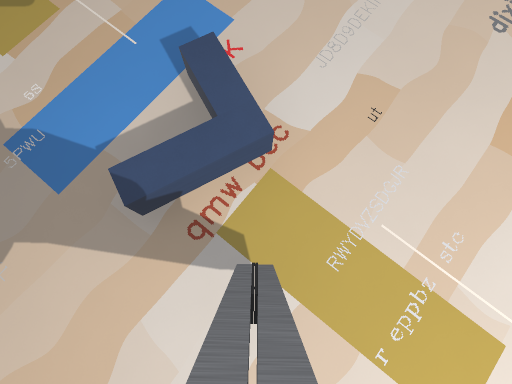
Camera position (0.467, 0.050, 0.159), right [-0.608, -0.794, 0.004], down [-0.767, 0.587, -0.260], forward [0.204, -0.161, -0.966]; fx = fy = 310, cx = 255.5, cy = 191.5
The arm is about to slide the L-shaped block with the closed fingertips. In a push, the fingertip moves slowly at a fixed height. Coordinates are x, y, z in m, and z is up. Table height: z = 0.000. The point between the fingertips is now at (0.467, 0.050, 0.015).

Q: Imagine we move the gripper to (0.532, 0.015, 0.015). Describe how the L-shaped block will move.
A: It slides, and turns counterclockwise by about 15° (seen from above).

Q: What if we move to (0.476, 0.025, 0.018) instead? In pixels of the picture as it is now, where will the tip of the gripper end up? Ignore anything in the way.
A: (287, 224)
